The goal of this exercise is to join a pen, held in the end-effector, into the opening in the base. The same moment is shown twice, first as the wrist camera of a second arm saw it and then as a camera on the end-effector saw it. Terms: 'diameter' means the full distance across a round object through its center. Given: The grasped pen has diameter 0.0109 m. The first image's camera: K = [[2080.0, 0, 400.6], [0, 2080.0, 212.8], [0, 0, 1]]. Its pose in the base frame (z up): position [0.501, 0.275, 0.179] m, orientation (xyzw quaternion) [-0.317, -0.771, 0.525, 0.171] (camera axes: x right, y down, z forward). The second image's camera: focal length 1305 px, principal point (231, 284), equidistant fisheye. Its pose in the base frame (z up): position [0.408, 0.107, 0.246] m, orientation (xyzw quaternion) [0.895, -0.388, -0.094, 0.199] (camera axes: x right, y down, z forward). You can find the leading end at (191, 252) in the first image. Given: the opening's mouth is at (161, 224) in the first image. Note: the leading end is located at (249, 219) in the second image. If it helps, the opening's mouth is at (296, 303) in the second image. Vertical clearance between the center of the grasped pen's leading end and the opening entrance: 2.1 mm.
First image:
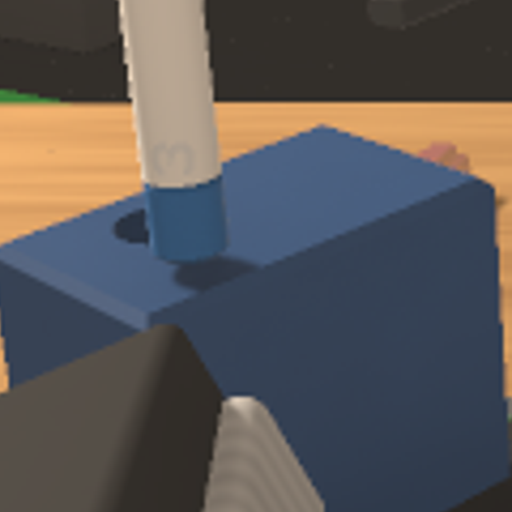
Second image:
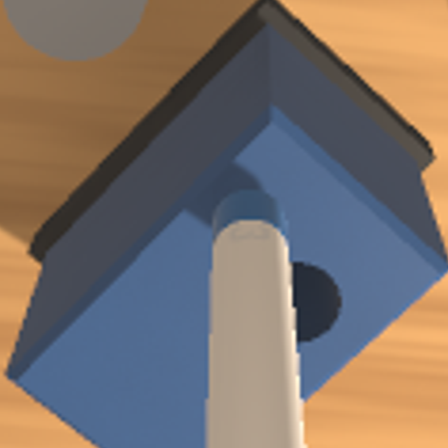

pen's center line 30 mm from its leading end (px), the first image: (165, 43)
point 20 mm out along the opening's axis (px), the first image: (145, 95)
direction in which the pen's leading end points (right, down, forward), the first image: [0.08, 0.93, 0.35]
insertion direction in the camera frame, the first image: [0.07, 0.92, 0.39]
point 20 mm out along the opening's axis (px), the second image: (300, 364)
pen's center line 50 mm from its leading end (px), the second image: (254, 400)
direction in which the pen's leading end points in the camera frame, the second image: [0.00, -0.47, 0.88]
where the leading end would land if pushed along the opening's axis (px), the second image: (249, 214)
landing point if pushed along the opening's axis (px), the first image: (193, 266)

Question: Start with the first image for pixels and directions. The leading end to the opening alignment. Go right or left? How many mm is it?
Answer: left, 3.7 mm

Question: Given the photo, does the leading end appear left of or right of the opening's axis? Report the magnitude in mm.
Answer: right, 3.7 mm

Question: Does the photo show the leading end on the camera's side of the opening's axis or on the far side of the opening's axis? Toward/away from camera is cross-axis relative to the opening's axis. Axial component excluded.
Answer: camera's side

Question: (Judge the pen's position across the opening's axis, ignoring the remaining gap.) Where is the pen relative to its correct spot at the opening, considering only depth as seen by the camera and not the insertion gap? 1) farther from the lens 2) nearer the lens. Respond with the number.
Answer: 2

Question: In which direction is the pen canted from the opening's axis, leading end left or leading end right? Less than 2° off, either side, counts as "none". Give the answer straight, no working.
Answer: none

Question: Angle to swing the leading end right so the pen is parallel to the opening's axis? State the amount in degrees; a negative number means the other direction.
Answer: 0

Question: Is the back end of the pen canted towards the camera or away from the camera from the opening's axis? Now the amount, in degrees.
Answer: away, 3°

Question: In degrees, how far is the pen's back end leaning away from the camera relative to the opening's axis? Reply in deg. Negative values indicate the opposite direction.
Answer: +3
